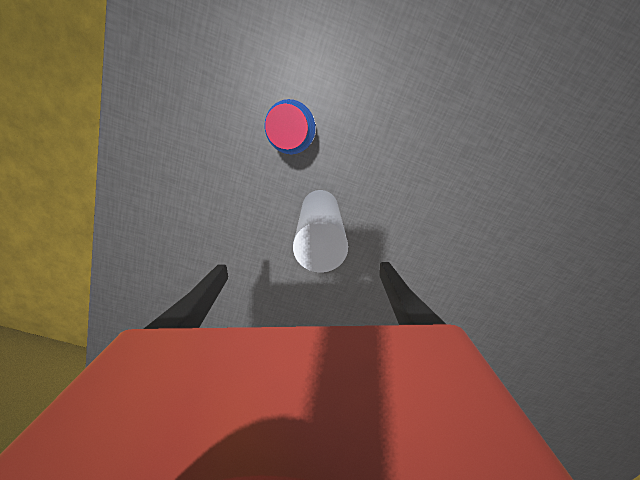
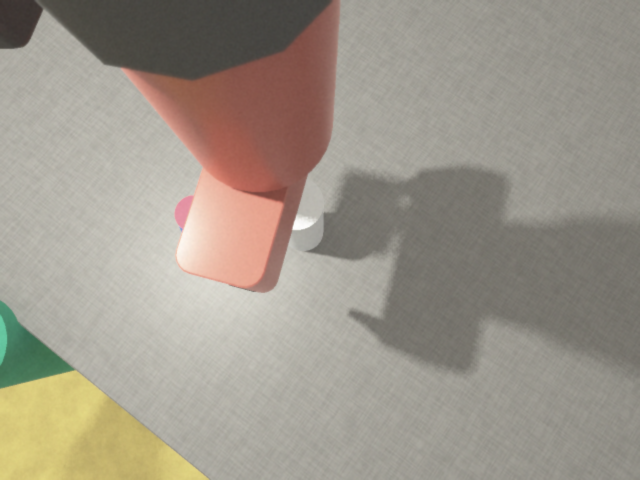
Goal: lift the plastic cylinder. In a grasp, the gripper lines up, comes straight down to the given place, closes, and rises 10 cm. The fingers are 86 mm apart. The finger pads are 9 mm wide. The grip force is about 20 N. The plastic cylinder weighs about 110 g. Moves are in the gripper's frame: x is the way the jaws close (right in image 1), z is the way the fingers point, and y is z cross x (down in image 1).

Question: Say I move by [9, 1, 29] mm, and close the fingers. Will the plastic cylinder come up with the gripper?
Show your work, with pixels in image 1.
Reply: Open fingertips: [254, 251] and [383, 249]
Their height above the table: 109 mm
Way in: clear.
Between the pads: nothing. They close 4 mm short of it.
Answer: No
